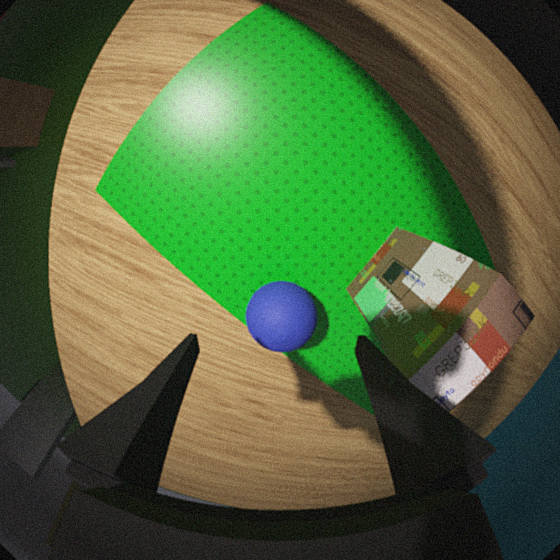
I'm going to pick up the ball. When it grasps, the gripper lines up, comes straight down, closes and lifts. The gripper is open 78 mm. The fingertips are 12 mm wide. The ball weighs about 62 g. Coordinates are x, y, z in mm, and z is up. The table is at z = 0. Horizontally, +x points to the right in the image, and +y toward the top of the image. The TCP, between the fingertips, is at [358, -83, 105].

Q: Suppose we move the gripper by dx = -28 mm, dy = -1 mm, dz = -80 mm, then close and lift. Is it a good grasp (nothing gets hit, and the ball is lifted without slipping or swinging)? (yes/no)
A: no

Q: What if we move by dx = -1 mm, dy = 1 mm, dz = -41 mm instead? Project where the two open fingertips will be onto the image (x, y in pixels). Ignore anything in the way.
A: [214, 302] and [336, 303]

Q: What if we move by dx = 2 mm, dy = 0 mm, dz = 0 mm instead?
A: [201, 342] and [358, 343]

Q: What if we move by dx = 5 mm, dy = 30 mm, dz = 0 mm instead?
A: [199, 286] and [375, 288]

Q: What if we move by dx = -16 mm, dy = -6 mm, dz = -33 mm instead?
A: [191, 318] and [314, 320]

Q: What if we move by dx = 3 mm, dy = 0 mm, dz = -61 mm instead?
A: [227, 291] and [336, 292]

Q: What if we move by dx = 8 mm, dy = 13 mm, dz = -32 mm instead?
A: [224, 292] and [356, 293]

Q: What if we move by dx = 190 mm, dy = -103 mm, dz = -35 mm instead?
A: [431, 395] and [482, 381]
